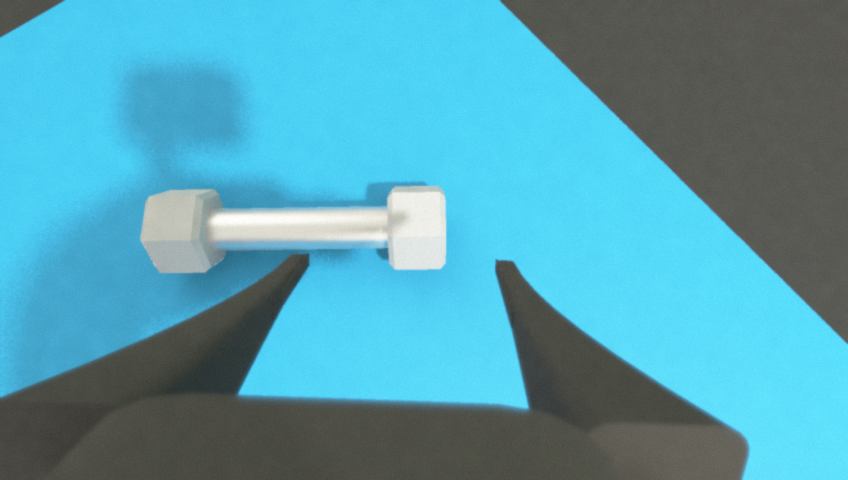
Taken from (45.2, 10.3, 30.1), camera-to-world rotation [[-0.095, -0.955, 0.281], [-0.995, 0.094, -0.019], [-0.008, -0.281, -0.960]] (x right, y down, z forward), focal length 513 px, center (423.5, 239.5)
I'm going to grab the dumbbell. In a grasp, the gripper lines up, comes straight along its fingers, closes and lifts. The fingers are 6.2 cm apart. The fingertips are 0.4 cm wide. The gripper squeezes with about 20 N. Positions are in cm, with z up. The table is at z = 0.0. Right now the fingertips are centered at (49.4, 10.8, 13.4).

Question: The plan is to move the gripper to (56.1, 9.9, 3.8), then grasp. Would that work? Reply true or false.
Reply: false
